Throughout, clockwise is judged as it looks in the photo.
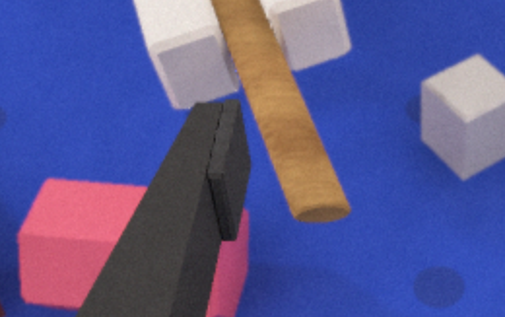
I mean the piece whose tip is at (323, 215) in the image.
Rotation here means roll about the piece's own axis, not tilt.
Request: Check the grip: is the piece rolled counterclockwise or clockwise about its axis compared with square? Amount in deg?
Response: 27° clockwise
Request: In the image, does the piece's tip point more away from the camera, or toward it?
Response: toward
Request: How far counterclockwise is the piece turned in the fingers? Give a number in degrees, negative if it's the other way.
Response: -27
